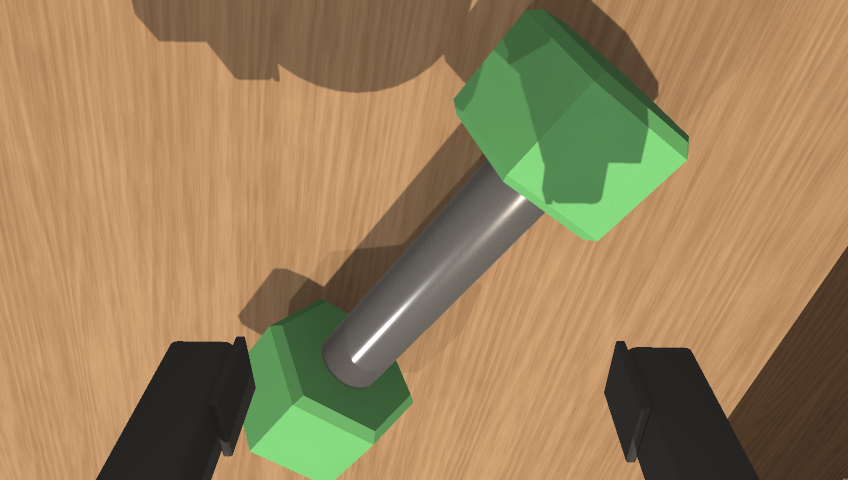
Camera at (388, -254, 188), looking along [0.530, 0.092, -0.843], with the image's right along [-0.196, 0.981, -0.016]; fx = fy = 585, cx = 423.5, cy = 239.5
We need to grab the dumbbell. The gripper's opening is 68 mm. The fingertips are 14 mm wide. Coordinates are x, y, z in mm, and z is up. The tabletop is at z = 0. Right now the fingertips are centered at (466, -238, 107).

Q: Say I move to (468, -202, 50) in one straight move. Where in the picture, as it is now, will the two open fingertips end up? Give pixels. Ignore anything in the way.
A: (434, 240) and (677, 242)

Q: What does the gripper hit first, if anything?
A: Nothing

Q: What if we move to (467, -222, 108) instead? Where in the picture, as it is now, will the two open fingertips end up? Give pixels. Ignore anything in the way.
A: (335, 378) and (691, 383)

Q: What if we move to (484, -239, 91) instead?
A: (264, 366) and (561, 370)

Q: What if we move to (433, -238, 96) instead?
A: (277, 179) and (664, 183)

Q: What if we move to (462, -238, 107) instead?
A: (252, 343) and (618, 347)

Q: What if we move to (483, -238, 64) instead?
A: (291, 290) and (546, 293)

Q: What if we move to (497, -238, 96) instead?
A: (259, 417) and (549, 421)

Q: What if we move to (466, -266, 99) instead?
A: (122, 308) and (464, 312)
